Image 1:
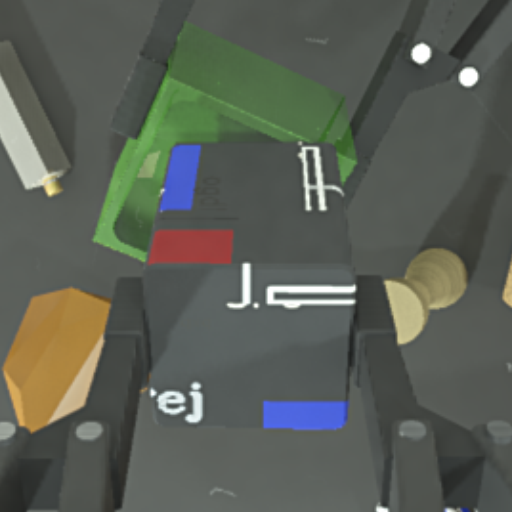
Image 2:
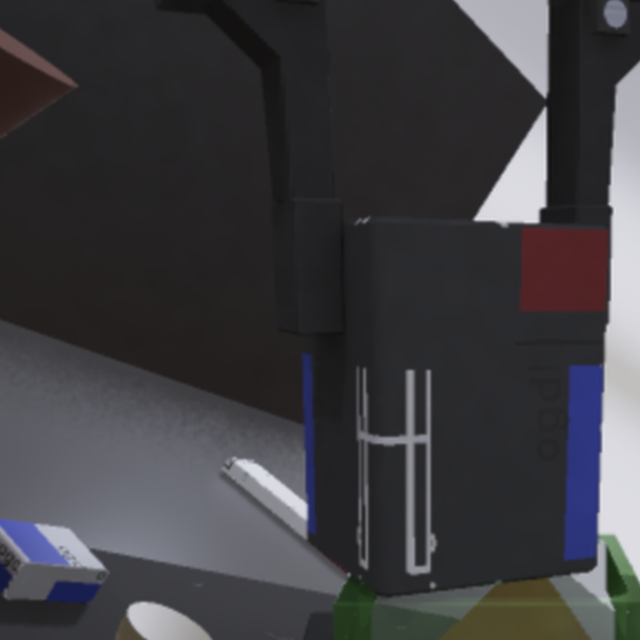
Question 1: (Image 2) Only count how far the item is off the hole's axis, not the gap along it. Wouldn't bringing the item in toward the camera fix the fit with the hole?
No
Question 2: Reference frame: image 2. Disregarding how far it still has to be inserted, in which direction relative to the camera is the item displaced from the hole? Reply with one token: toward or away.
toward
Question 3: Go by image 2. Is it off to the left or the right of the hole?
left
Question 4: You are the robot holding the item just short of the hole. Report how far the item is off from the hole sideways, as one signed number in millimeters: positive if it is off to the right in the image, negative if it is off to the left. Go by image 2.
-8.9 mm
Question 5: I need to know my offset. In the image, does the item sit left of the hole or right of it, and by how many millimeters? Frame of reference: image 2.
Left of it, 8.9 mm
